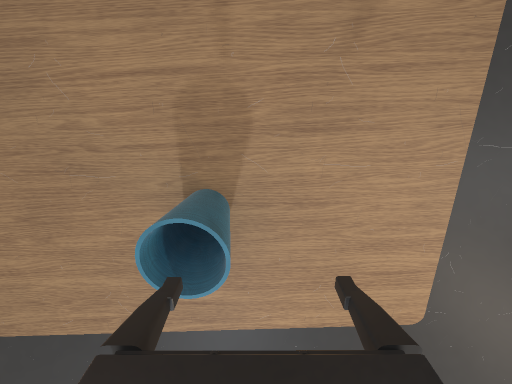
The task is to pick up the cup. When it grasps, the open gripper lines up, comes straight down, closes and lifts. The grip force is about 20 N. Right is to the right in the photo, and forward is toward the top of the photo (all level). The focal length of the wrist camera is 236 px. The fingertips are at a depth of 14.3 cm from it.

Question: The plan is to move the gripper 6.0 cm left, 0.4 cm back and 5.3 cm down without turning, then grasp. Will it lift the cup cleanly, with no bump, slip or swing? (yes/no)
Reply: yes

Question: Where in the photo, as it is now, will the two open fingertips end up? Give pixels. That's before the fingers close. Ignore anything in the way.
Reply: (130, 241) and (241, 240)
